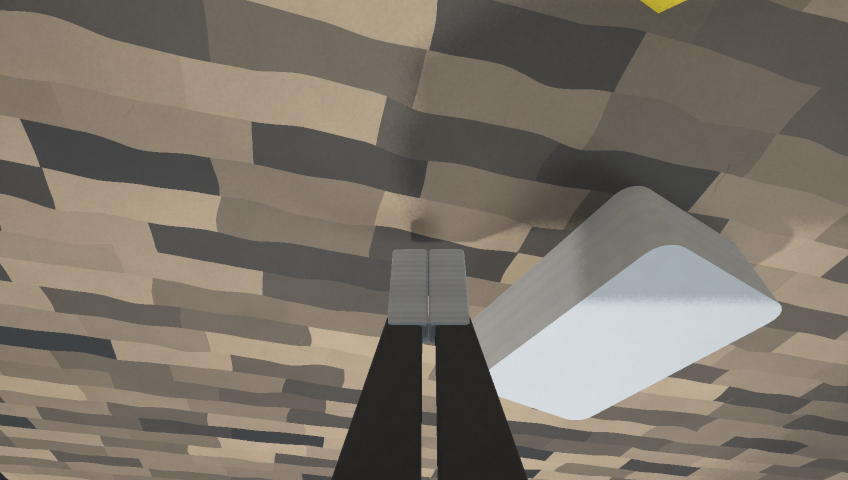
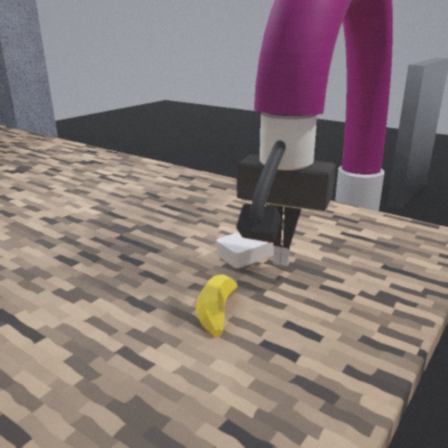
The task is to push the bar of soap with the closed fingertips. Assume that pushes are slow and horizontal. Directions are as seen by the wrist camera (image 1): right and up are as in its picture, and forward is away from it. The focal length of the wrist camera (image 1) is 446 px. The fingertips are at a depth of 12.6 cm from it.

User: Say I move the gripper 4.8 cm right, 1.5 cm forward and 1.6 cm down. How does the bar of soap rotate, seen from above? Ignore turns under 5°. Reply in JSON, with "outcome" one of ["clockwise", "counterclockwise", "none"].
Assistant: {"outcome": "none"}

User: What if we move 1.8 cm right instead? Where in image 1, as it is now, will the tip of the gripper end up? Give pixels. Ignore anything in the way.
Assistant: (492, 258)
